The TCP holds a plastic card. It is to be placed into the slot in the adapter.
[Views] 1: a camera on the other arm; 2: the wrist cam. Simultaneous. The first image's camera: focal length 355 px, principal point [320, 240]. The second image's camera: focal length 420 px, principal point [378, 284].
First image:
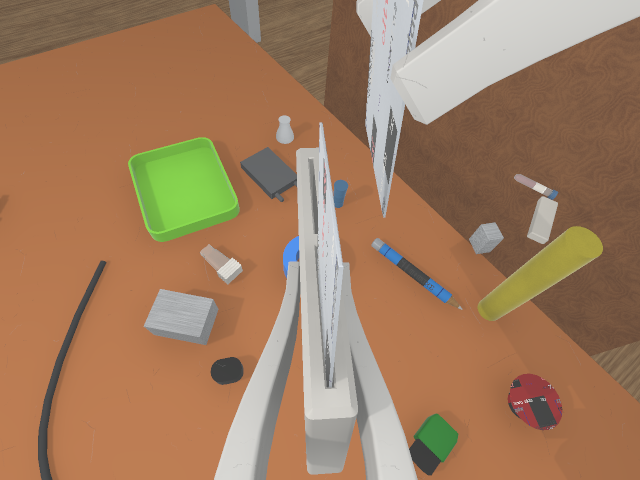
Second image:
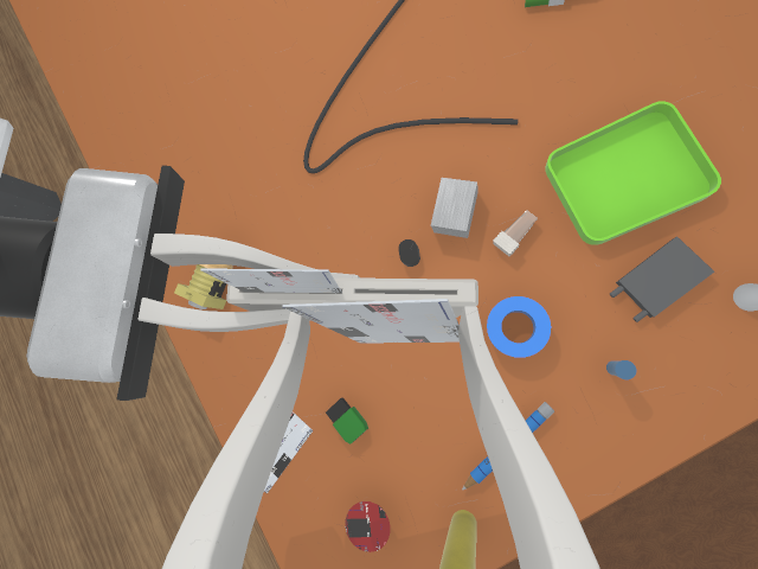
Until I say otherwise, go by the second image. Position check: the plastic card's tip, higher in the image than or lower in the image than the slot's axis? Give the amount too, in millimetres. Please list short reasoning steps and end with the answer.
Tip at [411, 341], slot at [406, 291]
Gap along the axis ≈ 10.4 mm
Pushed straight in, it lands at [410, 342]
Its miss has a component of 50.9 px down in the image
Scale that way ≈ 1.87 px/mm
Offset = 50.9 / 1.87 = 27.2 mm
So: lower, 27.2 mm

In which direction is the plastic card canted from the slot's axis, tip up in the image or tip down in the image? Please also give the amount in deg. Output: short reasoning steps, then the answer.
Tip at [411, 341]
50 mm back along its center line: [387, 323]
If it were straight, that would be at [420, 336]
The difference has a component of 12.5 px up in the image
At about 2.58 px/mm, that's 12.5 / 2.58 = 4.8 mm
Its tail end leans asin(4.8 / 50) = 6° that way, so its tip points down in the image
So: down, 6°

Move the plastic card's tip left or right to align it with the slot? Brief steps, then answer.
Tip at [411, 341], slot at [406, 291]
Gap along the axis ≈ 10.4 mm
Pushed straight in, it lands at [410, 342]
Its miss has a component of 3.5 px right
Scale that way ≈ 1.88 px/mm
Offset = 3.5 / 1.88 = 1.9 mm
So: left

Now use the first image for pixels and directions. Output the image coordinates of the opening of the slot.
[314, 190]

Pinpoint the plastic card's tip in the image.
[374, 167]

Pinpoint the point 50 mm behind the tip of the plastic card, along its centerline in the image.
[385, 63]

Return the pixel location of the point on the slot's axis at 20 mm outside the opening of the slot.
[314, 152]

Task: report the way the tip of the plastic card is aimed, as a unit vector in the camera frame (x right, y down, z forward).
[0.06, 0.50, 0.87]

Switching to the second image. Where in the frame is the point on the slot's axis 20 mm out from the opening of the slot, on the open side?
[408, 285]

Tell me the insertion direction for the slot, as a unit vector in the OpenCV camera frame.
[0.01, 0.18, 0.98]

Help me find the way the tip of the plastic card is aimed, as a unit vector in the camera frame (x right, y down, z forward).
[0.26, 0.27, 0.93]

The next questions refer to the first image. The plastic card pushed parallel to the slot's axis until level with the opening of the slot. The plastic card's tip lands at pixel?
[371, 186]

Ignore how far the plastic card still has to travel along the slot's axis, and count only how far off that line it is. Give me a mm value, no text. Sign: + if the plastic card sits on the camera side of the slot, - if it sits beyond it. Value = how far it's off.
-6.4

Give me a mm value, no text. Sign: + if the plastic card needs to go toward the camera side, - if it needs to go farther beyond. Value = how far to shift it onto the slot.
6.4

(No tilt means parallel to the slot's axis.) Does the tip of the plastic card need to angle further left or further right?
Further left
